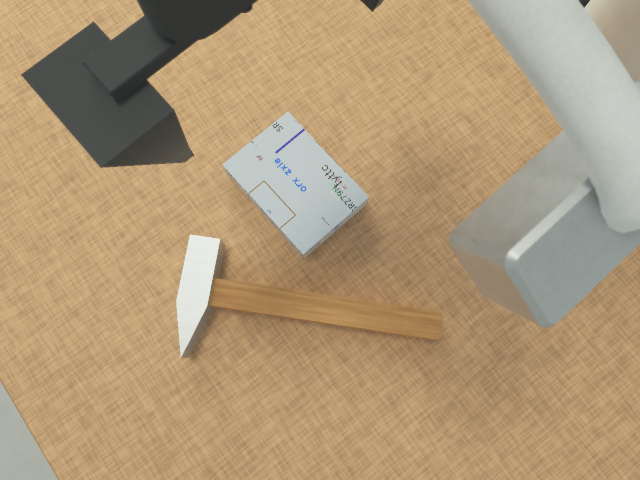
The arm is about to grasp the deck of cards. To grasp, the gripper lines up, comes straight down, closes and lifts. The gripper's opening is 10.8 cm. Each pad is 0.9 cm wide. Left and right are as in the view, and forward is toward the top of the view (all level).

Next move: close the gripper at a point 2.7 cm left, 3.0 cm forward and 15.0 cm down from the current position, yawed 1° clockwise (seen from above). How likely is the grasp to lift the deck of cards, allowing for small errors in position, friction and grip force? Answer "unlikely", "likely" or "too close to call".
likely
